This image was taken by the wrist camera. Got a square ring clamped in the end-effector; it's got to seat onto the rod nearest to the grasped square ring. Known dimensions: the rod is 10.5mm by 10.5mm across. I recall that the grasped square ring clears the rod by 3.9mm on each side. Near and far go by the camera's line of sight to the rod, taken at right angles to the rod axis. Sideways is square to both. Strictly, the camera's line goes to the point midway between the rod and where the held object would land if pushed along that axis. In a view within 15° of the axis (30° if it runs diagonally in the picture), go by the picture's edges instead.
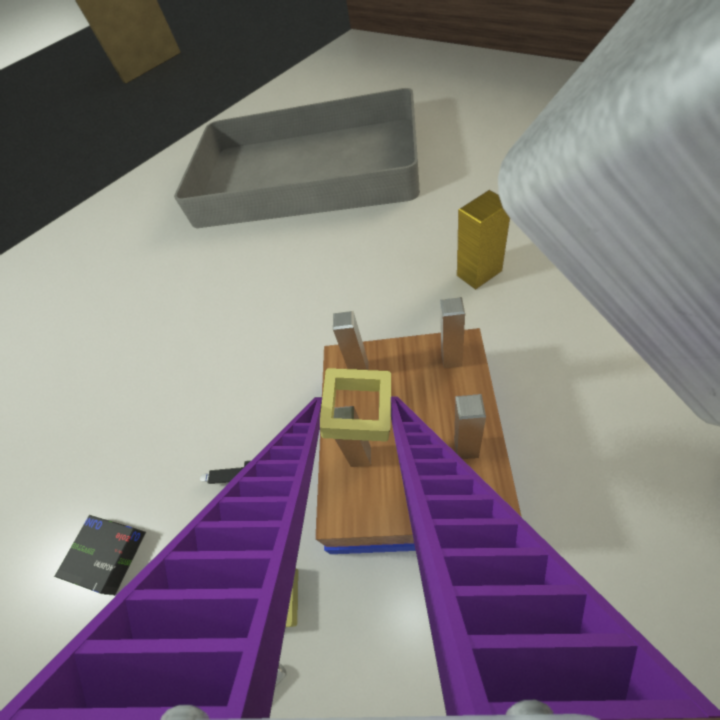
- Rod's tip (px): (341, 417)
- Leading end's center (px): (356, 409)
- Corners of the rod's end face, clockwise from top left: (331, 408), (351, 407), (351, 425), (331, 427)
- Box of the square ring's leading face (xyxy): [320, 380, 389, 441]
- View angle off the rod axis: 28°
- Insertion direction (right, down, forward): [0.18, 0.54, 0.82]
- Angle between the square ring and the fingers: 50°
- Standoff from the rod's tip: 5.0 mm
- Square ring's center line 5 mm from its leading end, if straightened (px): (354, 404)
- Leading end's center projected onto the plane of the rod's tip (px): (358, 415)
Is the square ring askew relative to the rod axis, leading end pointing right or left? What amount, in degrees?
10° left
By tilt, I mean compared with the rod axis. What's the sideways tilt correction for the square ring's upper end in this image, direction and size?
Left, 10°
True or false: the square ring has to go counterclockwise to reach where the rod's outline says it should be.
True.
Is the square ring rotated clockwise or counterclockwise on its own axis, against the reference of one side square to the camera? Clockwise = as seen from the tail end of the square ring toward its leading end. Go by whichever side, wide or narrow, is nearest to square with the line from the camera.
Clockwise
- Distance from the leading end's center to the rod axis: 7.5 mm
